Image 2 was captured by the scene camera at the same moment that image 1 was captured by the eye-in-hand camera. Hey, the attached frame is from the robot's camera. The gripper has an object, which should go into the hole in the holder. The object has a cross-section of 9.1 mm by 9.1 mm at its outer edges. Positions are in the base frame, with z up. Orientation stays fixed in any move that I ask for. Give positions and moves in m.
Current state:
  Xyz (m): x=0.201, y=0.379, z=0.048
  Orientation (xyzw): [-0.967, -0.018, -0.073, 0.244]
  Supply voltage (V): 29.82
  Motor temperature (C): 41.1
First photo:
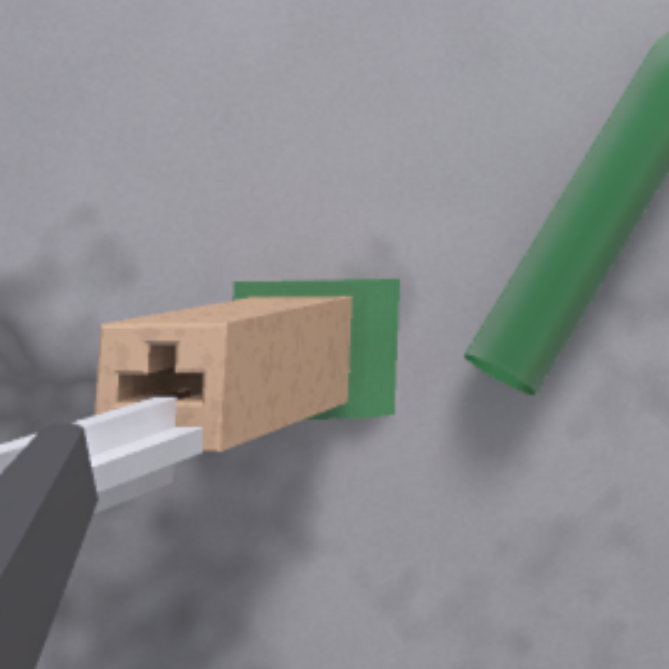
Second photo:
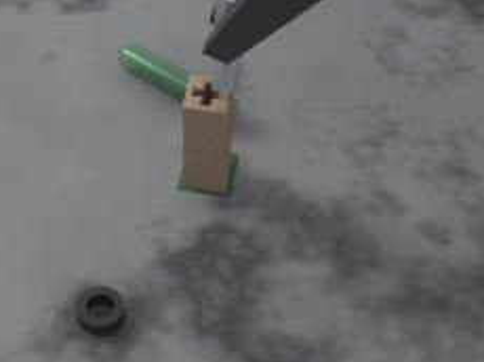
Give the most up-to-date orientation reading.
[-0.967, -0.018, -0.073, 0.244]
